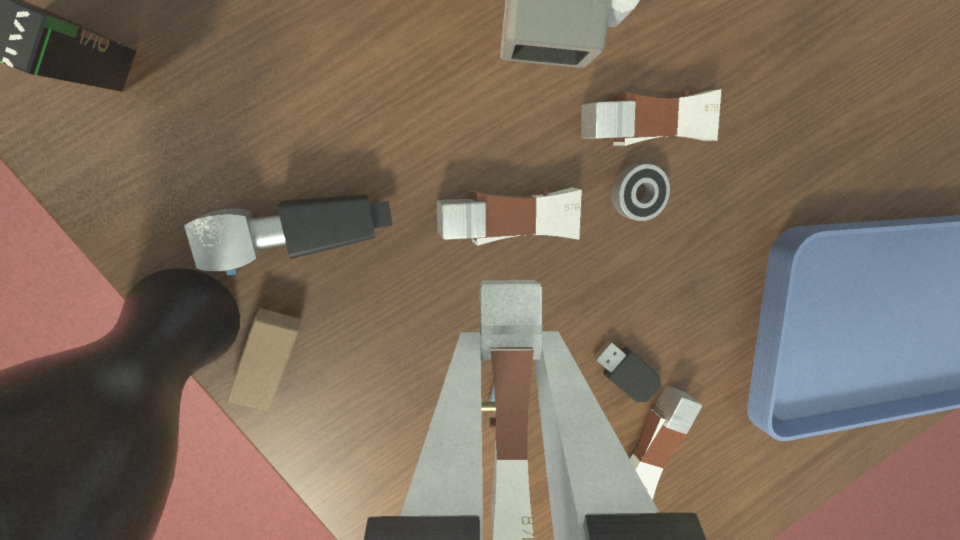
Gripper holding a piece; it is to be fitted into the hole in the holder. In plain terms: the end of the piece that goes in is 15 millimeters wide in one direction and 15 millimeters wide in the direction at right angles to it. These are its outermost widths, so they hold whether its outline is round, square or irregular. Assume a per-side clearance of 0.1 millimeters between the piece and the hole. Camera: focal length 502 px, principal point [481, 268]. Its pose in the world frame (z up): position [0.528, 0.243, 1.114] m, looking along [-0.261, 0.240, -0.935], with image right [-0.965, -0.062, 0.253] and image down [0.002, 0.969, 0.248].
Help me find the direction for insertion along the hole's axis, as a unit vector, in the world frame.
[-0.04, -1.00, -0.02]
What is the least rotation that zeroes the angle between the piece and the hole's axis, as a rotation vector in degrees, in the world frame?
[-11, 0, -3]
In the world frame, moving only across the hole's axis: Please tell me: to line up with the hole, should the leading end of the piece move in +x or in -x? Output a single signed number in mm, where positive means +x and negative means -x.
-1.8
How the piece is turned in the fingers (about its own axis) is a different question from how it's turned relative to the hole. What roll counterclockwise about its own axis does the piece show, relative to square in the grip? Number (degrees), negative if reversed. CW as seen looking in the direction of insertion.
1
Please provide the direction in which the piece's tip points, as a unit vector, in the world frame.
[0.02, -0.98, -0.21]
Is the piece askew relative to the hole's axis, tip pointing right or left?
Left
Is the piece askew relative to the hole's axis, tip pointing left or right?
Left
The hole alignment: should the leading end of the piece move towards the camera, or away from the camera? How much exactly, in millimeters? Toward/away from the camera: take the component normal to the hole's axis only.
Towards, 3.8 mm
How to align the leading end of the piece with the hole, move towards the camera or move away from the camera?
Towards
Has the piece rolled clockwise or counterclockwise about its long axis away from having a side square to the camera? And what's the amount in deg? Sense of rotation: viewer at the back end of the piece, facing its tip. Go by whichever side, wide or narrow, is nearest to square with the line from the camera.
Clockwise, 3 degrees
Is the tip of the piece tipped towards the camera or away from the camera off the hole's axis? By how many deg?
Away, 9 degrees
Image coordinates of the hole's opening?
[548, 55]
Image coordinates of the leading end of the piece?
[509, 282]
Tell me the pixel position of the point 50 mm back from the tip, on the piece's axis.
[510, 475]
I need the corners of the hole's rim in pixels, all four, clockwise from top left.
[516, 44], [588, 51], [575, 65], [512, 58]
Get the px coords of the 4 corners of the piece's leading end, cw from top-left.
[481, 280], [534, 280], [540, 283], [481, 284]
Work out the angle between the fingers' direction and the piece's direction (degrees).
59 degrees
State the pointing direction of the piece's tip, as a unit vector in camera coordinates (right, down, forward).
[-0.01, -1.00, -0.04]
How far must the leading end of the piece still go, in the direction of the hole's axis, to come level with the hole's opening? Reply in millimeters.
53.8 mm
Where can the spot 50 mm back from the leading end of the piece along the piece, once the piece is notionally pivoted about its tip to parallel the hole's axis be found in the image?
[490, 457]
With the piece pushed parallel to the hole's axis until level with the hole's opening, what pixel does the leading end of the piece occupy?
[533, 57]
